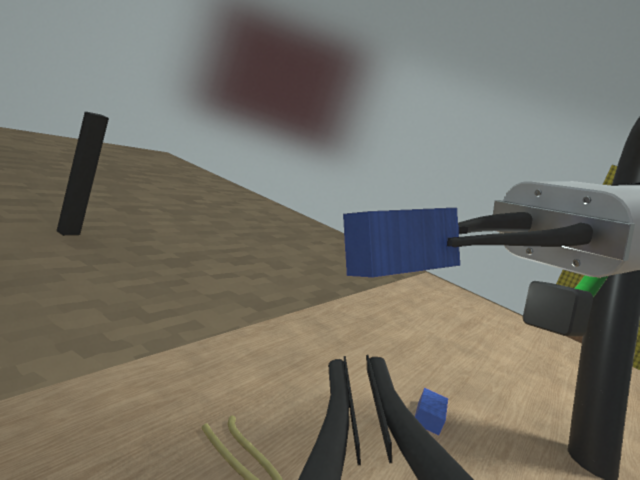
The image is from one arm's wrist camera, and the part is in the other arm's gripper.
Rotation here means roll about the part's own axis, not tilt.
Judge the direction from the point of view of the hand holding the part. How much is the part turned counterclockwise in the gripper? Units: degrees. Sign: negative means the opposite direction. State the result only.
-13
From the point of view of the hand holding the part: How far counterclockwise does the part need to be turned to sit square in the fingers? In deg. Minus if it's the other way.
13
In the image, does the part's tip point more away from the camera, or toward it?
toward
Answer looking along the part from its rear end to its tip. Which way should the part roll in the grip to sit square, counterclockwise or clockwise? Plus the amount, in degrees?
13° counterclockwise
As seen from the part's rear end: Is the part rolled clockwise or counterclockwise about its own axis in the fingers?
clockwise
